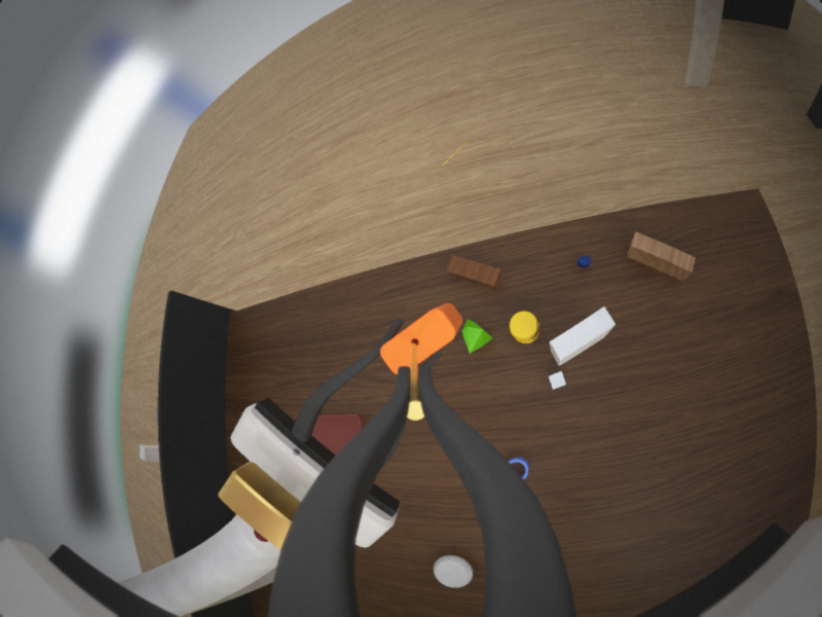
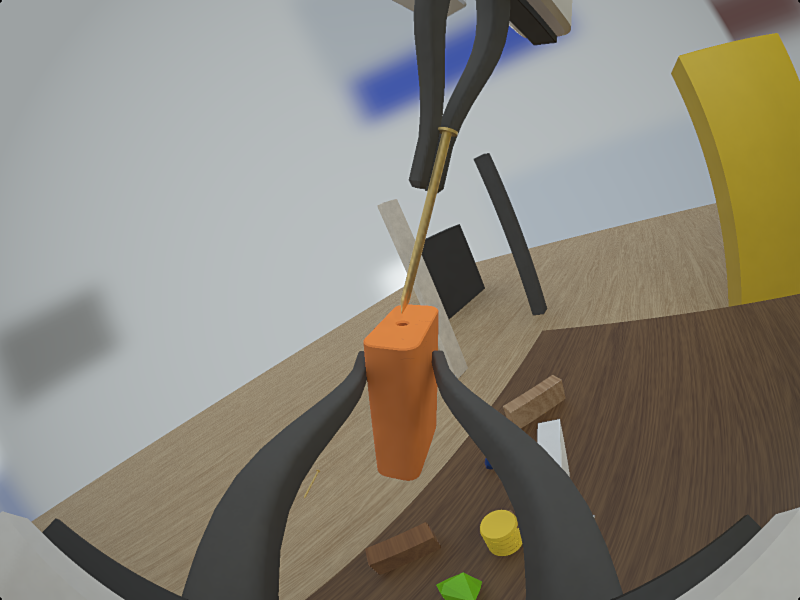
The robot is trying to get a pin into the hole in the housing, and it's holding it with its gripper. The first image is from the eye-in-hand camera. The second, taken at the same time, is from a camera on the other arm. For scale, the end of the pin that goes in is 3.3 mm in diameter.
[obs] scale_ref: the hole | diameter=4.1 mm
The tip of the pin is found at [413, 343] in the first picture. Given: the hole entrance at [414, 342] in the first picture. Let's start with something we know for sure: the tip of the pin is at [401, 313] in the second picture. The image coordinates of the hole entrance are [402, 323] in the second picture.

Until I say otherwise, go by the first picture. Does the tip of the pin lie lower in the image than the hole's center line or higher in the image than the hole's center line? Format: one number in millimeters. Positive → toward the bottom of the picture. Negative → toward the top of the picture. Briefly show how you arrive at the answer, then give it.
Leading end at [413, 343], hole at [414, 342]
Gap along the axis ≈ 3.8 mm
Pushed straight in, it lands at [414, 342]
Its miss has a component of 0.3 px toward the top of the picture
Scale that way ≈ 1.84 px/mm
Offset = 0.3 / 1.84 = 0.2 mm
So: -0.2

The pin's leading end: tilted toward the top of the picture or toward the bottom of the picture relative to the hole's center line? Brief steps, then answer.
Leading end at [413, 343]
50 mm back along its center line: [414, 386]
If it were straight, that would be at [385, 366]
The difference has a component of 19.8 px toward the bottom of the picture
At about 2.55 px/mm, that's 19.8 / 2.55 = 7.8 mm
Its rear end leans asin(7.8 / 50) = 9° that way, so its leading end points toward the top of the picture
So: Up

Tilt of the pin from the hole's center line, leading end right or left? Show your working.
Leading end at [413, 343]
50 mm back along its center line: [414, 386]
If it were straight, that would be at [385, 366]
The difference has a component of 28.3 px right
At about 2.6 px/mm, that's 28.3 / 2.6 = 10.9 mm
Its rear end leans asin(10.9 / 50) = 13° that way, so its leading end points left
So: Left
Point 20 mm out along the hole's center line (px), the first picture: [406, 349]
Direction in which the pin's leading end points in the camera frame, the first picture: [0.00, -0.22, 0.98]
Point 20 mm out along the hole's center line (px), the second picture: [400, 270]
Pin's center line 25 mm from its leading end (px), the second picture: [418, 247]
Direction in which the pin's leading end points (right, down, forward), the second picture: [-0.23, 0.93, 0.29]
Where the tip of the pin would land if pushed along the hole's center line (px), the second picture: [402, 323]

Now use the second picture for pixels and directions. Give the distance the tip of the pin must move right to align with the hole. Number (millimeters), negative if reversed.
0.1
